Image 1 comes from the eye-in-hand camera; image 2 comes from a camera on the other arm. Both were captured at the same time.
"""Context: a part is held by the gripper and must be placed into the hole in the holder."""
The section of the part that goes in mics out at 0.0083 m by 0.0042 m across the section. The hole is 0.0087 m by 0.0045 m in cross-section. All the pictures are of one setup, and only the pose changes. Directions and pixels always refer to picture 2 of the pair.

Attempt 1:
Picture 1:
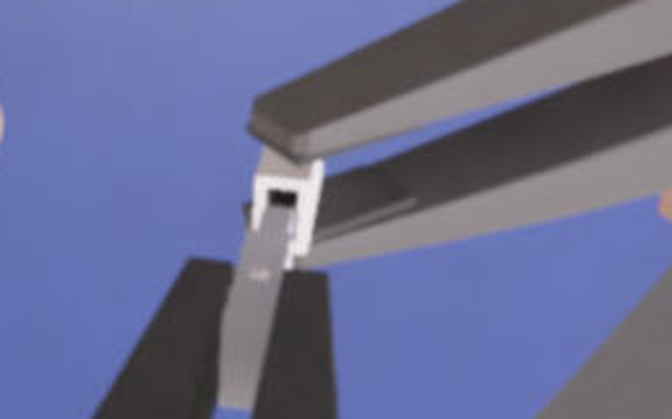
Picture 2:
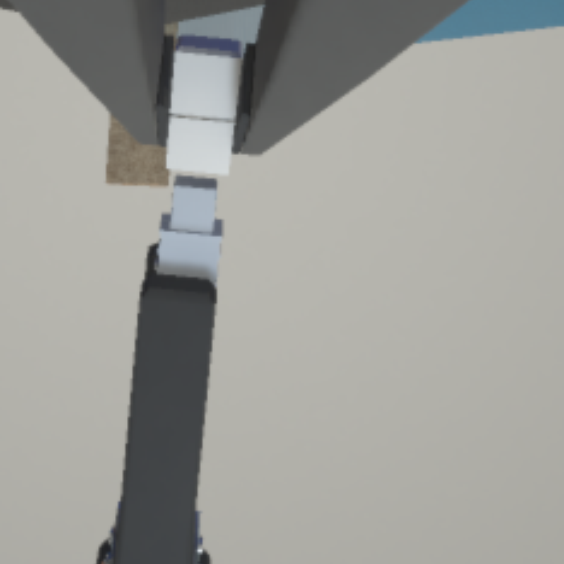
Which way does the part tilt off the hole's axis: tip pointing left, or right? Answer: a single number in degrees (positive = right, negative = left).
0
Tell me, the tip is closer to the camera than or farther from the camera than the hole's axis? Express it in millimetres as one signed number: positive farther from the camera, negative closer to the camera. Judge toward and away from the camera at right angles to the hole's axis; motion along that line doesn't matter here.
0
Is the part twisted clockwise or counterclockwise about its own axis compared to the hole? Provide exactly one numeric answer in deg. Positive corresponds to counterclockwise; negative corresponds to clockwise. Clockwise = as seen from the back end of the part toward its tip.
0
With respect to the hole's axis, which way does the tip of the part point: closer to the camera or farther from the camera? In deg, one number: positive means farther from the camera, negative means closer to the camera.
0
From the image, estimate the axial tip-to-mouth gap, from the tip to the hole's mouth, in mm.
4 mm

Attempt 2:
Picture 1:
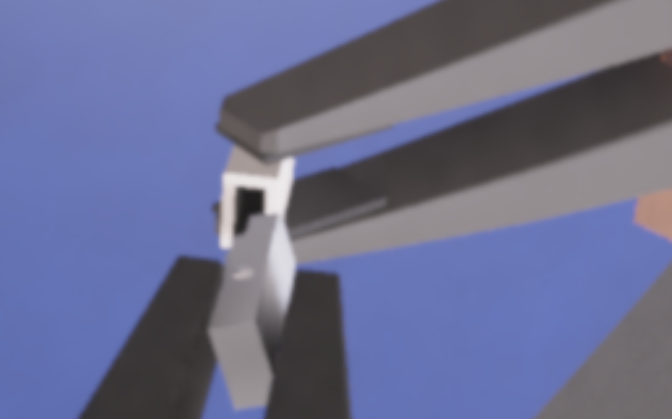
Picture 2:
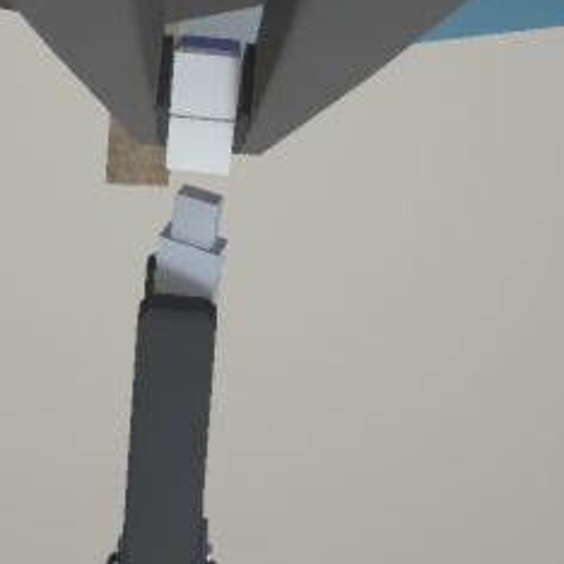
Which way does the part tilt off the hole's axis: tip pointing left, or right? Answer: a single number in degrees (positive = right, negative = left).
2
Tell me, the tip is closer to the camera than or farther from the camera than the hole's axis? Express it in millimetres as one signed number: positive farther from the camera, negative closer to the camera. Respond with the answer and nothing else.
-4
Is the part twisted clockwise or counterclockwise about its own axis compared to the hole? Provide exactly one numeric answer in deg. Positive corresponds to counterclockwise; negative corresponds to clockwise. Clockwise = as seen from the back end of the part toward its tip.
18
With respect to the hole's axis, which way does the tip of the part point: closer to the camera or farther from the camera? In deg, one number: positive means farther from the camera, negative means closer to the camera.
1
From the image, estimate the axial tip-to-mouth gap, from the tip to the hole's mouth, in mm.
5 mm

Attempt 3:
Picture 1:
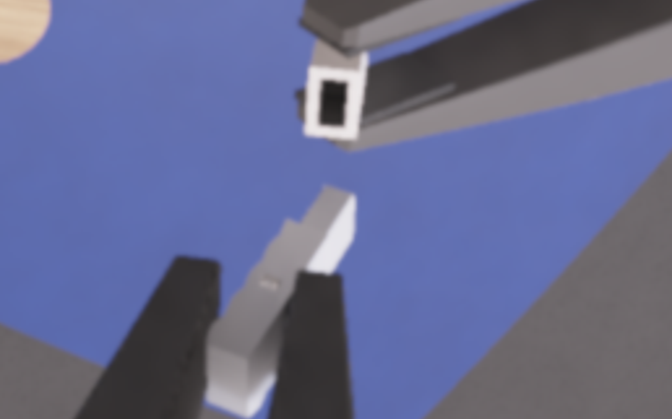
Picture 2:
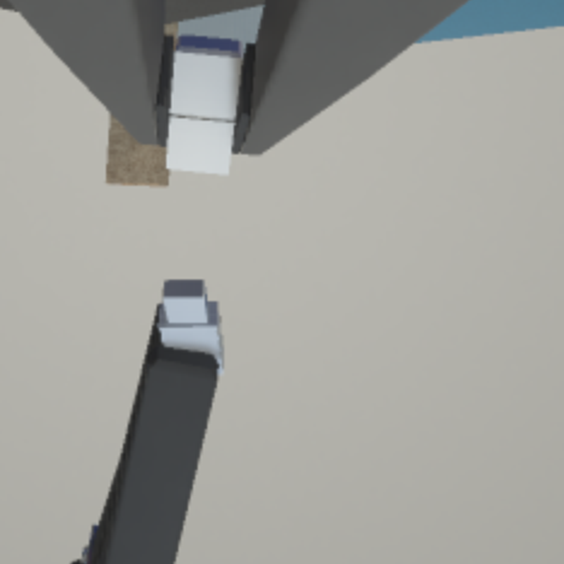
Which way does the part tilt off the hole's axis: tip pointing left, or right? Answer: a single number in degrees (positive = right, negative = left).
-9
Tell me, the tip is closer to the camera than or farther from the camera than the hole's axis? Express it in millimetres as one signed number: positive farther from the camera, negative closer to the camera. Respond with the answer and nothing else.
-3
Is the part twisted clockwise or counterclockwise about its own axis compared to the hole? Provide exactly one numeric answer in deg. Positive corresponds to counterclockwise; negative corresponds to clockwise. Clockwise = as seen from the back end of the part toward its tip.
-1
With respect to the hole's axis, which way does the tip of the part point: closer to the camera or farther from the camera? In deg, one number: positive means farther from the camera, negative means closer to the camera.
-19
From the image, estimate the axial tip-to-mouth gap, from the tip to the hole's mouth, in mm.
27 mm

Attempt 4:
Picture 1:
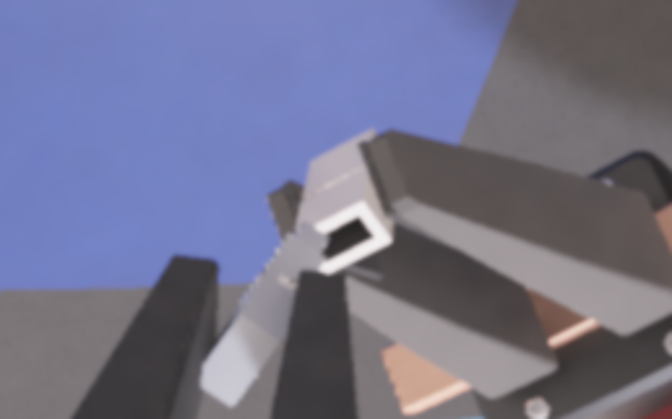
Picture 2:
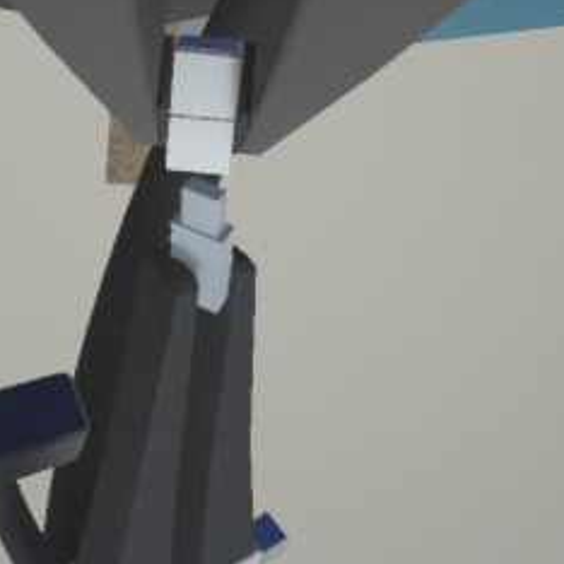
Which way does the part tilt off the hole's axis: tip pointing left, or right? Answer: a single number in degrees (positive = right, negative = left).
-3
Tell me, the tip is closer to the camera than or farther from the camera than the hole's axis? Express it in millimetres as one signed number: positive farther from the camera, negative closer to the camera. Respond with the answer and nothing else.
6
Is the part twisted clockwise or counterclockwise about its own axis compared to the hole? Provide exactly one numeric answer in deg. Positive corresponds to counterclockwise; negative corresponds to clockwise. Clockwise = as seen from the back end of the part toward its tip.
26
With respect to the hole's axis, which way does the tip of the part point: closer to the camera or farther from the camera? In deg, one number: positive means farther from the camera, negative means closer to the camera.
-9
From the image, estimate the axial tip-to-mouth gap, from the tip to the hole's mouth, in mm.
9 mm

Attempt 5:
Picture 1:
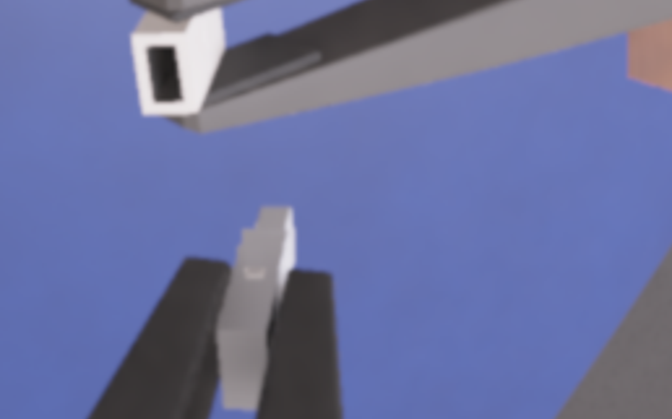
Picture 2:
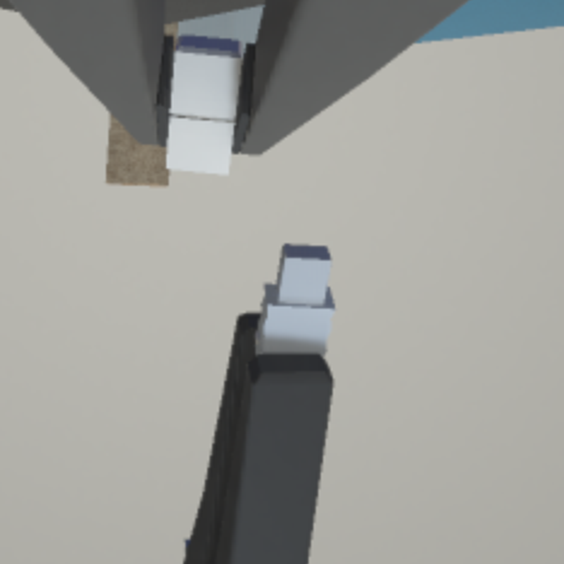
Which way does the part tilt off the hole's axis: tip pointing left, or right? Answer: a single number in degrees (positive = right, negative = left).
0
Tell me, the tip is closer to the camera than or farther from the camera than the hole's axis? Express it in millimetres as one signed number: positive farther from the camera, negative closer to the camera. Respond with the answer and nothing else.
-12
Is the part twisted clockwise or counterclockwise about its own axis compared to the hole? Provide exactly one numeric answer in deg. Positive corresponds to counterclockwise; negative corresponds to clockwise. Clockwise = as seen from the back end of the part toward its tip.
-4
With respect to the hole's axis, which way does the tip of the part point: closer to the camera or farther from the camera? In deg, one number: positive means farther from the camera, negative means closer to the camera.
0
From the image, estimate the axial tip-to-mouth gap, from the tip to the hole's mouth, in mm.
8 mm
